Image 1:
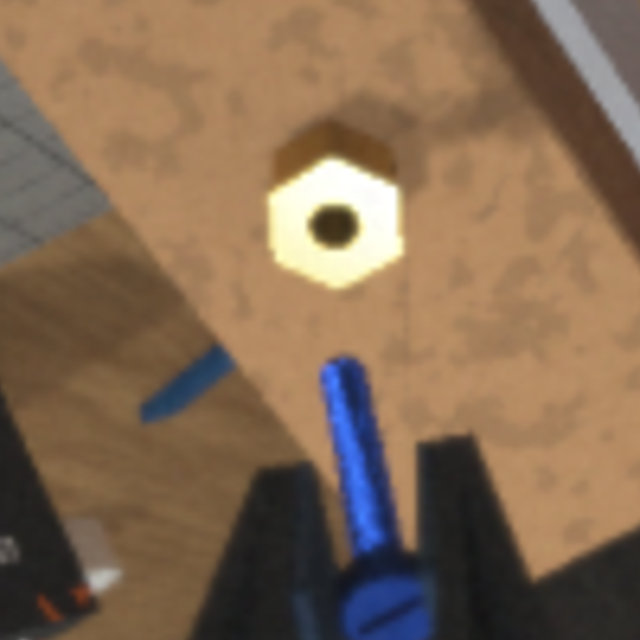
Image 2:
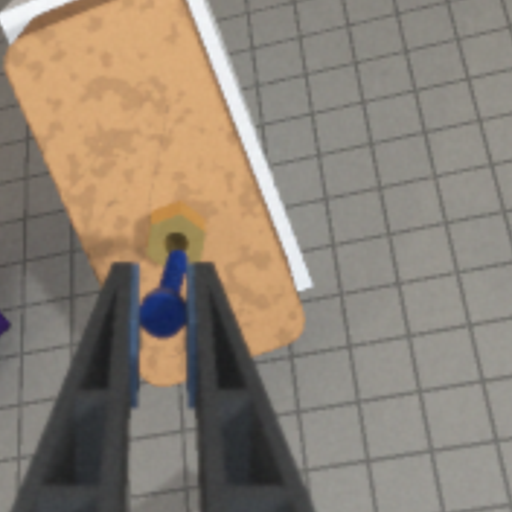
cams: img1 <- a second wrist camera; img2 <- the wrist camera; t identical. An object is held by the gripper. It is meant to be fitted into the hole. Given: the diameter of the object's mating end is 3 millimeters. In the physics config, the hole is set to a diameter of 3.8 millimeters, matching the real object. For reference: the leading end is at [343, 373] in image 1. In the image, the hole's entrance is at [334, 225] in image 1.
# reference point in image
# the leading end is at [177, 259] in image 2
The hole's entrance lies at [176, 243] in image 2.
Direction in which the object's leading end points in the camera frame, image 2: [0.09, -0.21, 0.97]
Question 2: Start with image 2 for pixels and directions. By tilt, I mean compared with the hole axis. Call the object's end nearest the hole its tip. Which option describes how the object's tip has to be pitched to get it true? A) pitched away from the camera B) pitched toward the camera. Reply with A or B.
B
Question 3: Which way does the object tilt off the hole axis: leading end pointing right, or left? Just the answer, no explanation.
Right
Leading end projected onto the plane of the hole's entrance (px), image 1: [341, 263]
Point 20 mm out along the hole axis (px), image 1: [336, 380]
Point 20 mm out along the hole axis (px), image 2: [177, 295]
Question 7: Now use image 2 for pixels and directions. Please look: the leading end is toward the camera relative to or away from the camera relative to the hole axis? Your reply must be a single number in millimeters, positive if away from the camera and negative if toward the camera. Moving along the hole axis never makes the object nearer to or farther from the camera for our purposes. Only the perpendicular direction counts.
-2.9
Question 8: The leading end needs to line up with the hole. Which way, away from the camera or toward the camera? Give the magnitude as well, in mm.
2.9 mm away
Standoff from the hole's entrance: 14.3 mm
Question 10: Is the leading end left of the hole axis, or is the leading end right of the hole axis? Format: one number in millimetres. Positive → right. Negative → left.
0.2
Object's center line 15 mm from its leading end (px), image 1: [372, 521]
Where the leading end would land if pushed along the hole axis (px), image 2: [176, 225]
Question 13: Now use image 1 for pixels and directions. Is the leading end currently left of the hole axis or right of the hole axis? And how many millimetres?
0.4 mm right
